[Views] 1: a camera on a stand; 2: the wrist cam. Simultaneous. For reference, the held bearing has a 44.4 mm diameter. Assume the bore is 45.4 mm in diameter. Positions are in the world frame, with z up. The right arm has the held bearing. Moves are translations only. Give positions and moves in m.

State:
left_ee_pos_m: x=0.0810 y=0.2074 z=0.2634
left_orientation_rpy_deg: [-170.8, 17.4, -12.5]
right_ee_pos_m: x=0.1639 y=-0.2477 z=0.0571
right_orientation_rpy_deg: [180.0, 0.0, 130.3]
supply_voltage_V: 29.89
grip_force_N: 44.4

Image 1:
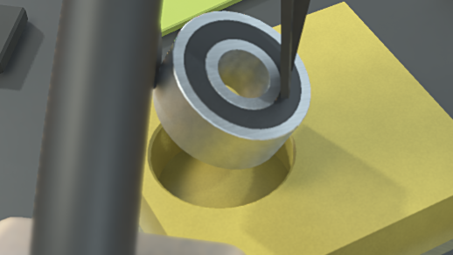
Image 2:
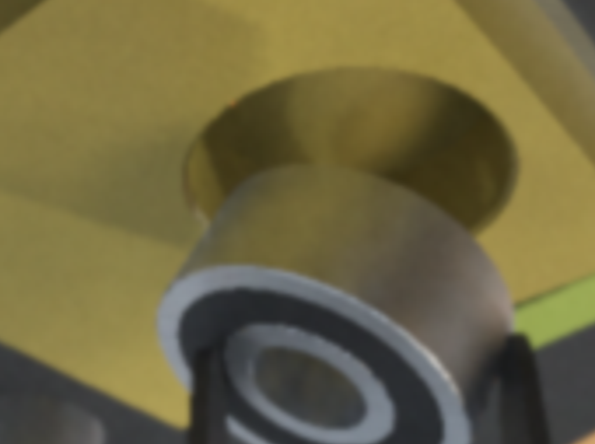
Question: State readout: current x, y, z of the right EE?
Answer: x=0.1639 y=-0.2477 z=0.0571
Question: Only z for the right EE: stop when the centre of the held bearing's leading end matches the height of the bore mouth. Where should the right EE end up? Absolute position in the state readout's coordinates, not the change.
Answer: x=0.1639 y=-0.2477 z=0.0448
